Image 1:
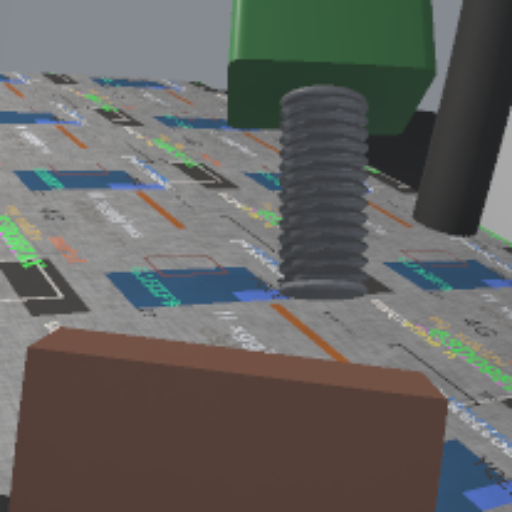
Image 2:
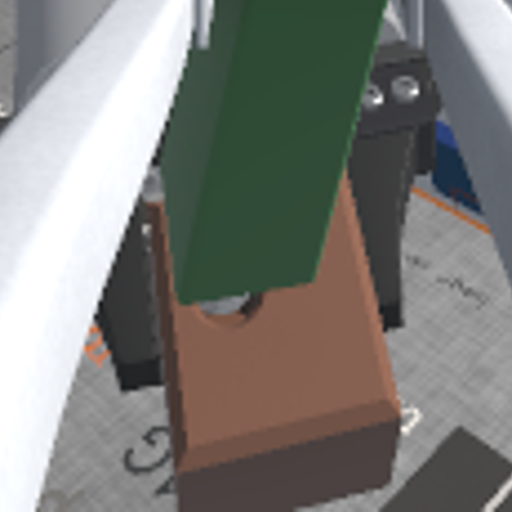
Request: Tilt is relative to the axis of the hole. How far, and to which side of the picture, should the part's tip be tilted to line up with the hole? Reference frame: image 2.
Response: 7° to the right
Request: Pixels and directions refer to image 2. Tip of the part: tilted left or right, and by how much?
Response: Left by 7°
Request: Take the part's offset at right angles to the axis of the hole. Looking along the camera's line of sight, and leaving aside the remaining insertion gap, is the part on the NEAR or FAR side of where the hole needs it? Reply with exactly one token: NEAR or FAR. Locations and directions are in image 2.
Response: NEAR
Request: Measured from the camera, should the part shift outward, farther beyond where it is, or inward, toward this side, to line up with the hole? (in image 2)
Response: Outward
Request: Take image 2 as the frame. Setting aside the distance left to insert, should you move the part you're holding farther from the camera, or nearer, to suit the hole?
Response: Farther
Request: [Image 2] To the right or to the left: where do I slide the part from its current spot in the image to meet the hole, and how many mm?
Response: To the right, 1 mm
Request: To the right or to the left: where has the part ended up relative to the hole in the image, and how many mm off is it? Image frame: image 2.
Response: To the left, 1 mm
